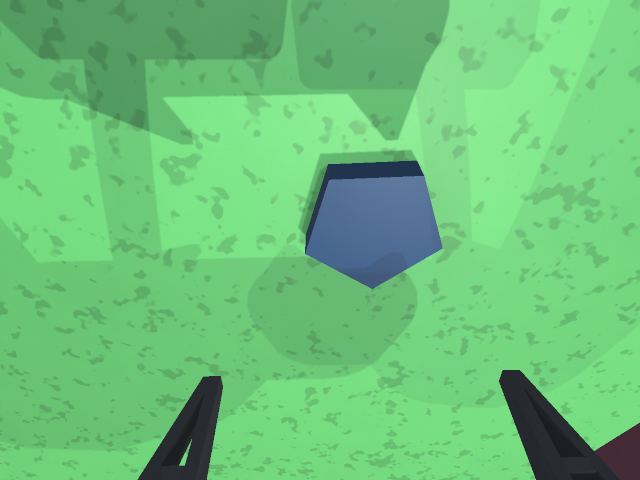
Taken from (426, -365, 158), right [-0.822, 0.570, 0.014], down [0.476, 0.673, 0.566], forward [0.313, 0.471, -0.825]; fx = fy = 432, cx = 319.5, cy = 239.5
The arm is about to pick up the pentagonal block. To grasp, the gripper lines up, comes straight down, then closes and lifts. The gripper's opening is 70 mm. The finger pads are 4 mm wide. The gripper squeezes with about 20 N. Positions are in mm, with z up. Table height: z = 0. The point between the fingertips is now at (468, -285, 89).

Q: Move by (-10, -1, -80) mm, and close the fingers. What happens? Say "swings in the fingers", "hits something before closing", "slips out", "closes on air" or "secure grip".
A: secure grip

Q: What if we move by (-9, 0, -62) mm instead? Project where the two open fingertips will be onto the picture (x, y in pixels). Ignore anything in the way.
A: (269, 230) and (462, 226)

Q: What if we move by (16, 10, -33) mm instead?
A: (222, 332) and (430, 328)
